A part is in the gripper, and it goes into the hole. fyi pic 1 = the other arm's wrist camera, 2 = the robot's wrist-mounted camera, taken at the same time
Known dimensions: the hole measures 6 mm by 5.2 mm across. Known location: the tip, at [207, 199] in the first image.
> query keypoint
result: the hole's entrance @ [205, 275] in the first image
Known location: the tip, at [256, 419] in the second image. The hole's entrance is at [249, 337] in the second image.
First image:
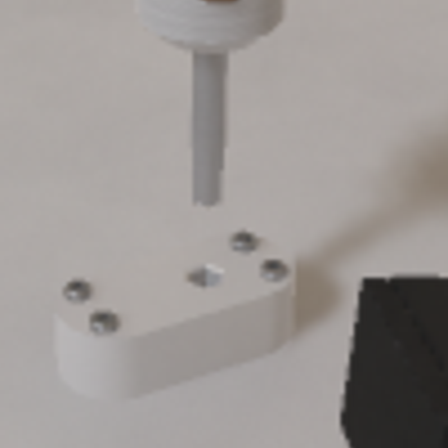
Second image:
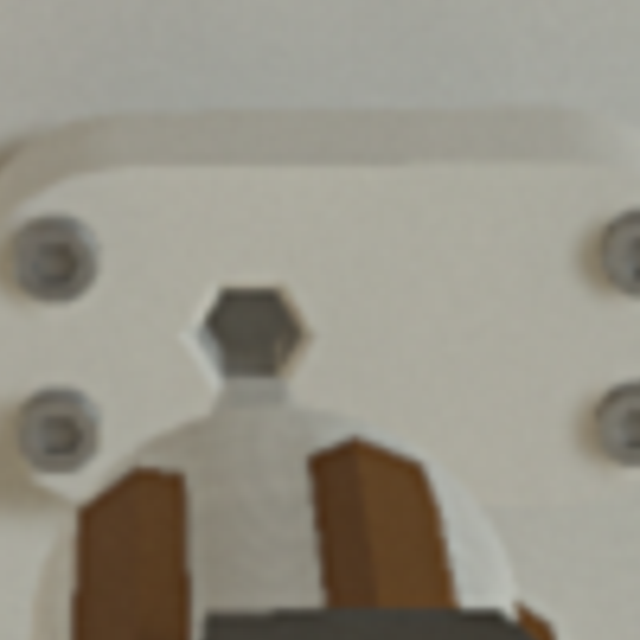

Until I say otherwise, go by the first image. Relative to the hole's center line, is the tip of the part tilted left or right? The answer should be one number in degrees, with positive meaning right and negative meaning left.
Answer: 0.0

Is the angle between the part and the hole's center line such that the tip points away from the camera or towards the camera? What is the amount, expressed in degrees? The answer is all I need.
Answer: 0.1 degrees away

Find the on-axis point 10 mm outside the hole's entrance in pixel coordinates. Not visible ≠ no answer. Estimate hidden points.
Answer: [206, 225]

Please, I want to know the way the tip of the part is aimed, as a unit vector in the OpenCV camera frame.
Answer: [0.05, 0.87, 0.49]

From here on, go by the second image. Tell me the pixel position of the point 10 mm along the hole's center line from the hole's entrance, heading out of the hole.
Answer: [253, 392]

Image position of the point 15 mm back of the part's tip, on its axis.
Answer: [264, 512]

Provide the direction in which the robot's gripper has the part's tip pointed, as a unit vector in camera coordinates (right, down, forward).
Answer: [-0.01, -0.40, 0.91]

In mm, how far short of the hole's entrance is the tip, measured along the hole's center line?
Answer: 15 mm

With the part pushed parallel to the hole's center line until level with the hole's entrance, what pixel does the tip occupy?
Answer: [249, 336]

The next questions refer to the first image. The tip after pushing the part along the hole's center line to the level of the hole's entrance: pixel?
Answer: [205, 275]
